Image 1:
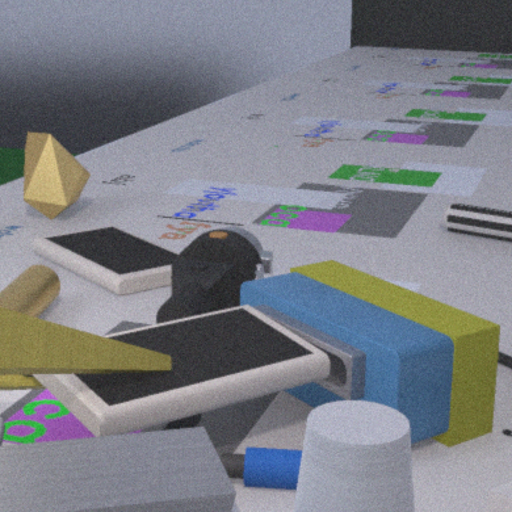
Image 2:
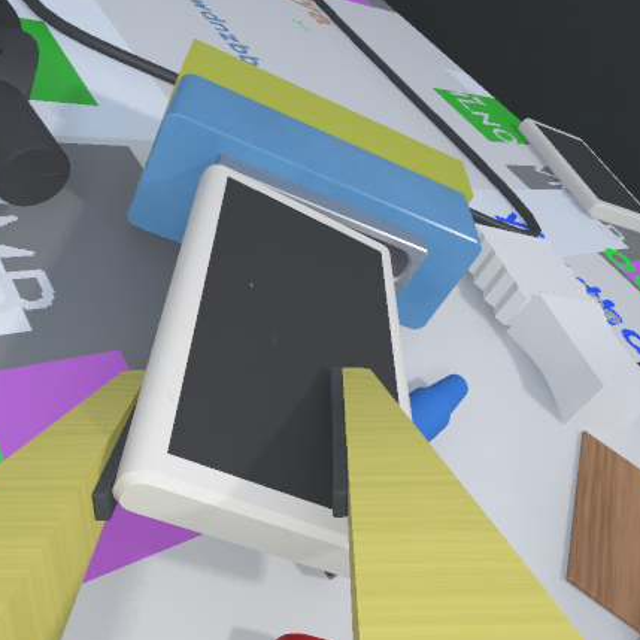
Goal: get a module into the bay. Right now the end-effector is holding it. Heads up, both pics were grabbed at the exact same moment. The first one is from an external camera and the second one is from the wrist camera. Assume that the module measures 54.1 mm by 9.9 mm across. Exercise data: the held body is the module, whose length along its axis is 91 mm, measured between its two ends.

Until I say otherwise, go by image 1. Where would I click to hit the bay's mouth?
[296, 351]

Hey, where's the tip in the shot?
[286, 339]

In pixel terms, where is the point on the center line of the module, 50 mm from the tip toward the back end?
[171, 367]

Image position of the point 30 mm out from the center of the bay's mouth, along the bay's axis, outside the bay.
[229, 368]

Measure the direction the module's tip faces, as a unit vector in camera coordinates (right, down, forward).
[0.82, -0.12, 0.57]

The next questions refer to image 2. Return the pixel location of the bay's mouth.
[314, 235]

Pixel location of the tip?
[298, 218]

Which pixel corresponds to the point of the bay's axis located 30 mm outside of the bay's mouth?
[313, 308]

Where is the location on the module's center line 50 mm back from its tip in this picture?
[291, 353]

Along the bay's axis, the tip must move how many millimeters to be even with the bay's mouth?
0.2 mm

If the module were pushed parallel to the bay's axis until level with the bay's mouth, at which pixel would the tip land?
[298, 218]

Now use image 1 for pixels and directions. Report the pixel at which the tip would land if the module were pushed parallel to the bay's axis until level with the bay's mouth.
[286, 339]

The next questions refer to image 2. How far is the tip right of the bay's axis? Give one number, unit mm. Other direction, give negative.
-4.3

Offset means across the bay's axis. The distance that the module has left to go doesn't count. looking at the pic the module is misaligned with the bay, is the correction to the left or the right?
to the right

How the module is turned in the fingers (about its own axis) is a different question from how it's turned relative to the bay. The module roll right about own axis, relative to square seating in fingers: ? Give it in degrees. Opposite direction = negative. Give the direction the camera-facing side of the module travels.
31

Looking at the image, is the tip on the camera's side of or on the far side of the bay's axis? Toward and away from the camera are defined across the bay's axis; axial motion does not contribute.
Camera's side
